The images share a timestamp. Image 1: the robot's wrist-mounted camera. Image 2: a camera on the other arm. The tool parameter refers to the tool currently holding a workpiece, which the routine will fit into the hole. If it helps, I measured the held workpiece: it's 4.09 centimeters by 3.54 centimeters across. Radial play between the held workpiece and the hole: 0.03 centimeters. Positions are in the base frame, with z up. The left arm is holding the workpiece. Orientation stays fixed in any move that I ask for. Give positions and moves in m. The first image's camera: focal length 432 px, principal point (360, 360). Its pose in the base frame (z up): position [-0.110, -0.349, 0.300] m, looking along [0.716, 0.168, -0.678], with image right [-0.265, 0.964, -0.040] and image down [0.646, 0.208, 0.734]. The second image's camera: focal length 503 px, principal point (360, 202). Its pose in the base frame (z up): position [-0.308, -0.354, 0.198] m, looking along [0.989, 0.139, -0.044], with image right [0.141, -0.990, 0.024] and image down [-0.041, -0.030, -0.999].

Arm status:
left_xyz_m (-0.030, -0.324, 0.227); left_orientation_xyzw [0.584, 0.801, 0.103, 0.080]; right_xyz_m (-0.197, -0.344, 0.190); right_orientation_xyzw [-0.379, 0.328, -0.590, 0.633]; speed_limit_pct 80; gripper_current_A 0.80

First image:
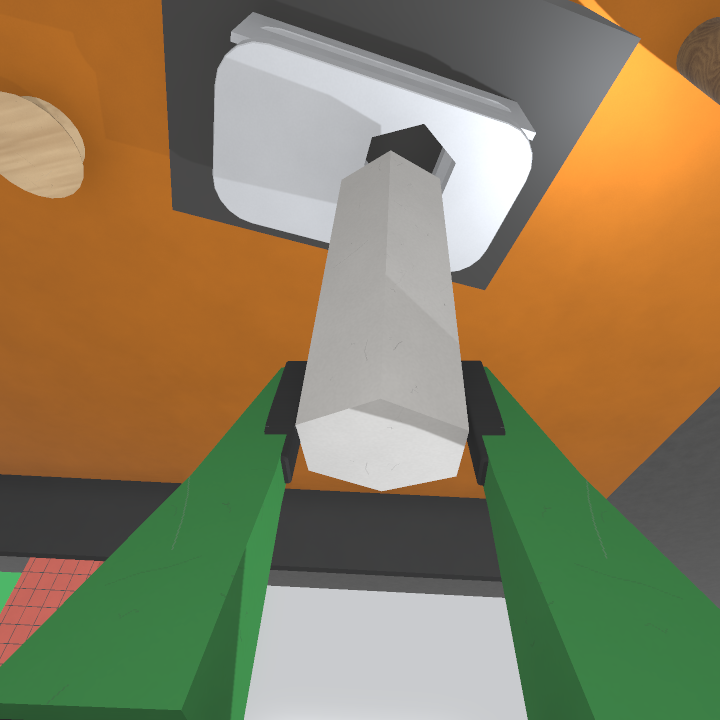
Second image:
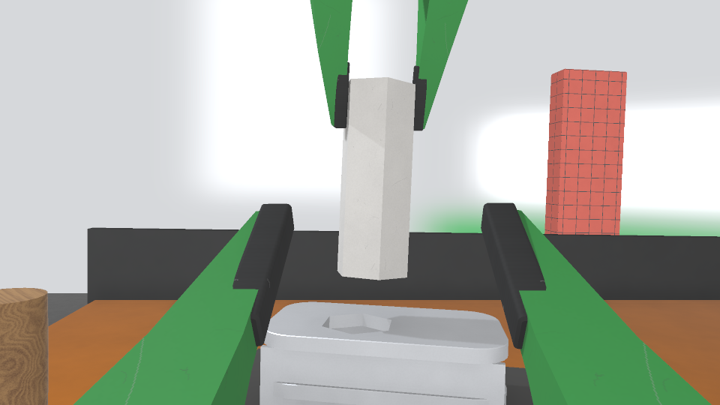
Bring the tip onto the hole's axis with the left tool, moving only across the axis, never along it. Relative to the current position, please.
(-0.001, 0.007, 0.000)
